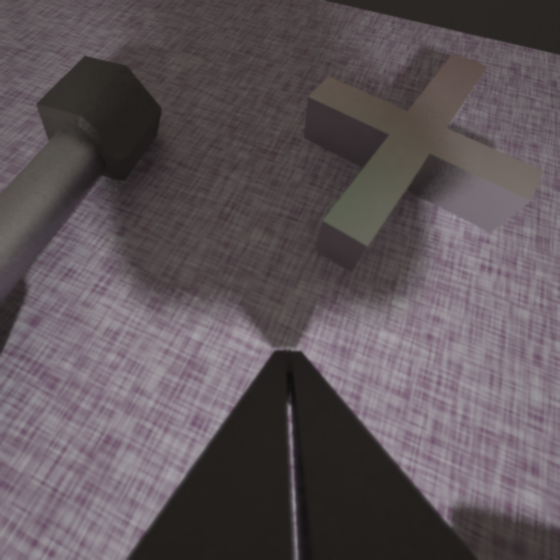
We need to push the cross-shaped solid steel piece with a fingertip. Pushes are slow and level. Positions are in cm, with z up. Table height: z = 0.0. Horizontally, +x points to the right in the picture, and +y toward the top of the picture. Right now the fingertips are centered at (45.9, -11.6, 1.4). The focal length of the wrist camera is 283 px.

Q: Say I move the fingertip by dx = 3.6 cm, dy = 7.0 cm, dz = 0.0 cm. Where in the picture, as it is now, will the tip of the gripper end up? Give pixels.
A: (358, 220)

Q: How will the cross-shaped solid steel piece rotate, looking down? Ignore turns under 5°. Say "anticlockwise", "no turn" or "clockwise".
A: no turn
